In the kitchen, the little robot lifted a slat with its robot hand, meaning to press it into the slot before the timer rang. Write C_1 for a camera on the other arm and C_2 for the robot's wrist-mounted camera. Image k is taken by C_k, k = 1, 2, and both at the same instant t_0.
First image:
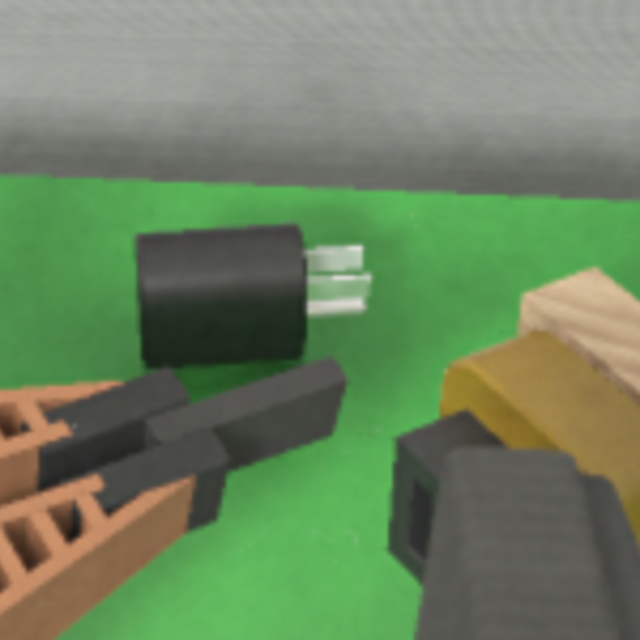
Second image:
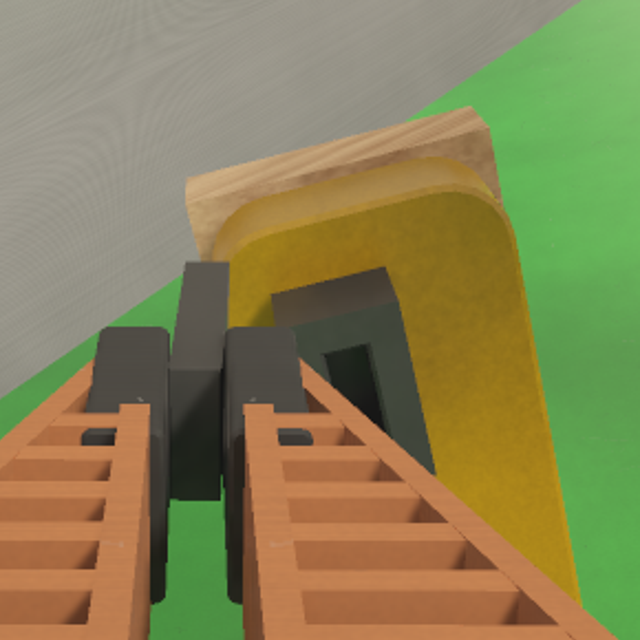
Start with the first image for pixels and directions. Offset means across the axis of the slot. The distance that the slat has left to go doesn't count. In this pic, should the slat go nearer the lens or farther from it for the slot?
Farther
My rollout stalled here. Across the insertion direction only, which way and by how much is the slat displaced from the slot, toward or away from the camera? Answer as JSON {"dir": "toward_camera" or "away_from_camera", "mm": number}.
{"dir": "toward_camera", "mm": 3.9}
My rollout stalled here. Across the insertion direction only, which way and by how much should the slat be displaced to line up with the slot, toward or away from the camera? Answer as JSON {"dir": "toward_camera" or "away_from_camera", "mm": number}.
{"dir": "away_from_camera", "mm": 3.9}
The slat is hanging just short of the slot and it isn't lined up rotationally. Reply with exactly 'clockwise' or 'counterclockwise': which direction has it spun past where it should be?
clockwise
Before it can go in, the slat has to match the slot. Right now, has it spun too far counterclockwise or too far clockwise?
clockwise
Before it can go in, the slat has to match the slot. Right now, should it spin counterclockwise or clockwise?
counterclockwise
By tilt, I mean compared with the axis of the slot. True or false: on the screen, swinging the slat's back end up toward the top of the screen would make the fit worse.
True
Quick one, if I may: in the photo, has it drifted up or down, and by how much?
Up, 27.4 mm
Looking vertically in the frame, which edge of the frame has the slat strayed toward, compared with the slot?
The top edge
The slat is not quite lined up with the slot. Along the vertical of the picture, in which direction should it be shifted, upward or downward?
Downward
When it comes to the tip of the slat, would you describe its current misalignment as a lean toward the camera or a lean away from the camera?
Toward
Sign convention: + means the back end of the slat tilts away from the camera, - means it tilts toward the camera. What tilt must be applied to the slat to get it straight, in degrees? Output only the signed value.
-2
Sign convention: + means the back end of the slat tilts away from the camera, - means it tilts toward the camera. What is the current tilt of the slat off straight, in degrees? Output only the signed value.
+2
